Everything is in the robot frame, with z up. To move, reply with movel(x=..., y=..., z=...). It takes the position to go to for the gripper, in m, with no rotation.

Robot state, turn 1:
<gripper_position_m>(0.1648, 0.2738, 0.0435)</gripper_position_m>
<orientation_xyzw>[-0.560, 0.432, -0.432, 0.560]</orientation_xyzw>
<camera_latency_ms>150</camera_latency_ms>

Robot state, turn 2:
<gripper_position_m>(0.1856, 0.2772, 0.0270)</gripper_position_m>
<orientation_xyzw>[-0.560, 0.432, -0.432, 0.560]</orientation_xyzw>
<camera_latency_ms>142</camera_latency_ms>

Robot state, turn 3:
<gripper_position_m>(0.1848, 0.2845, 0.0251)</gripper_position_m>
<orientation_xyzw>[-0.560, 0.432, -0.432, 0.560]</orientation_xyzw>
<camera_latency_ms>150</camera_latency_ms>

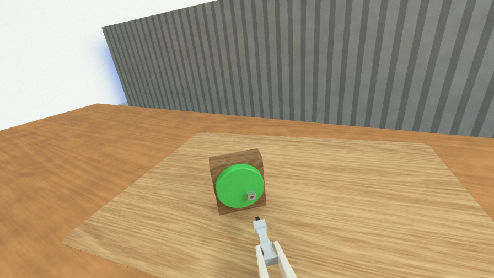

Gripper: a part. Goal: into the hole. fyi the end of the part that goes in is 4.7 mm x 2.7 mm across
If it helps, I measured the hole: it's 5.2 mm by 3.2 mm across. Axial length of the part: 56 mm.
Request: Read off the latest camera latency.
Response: 150 ms

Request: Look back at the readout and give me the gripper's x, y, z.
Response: (0.1848, 0.2845, 0.0251)
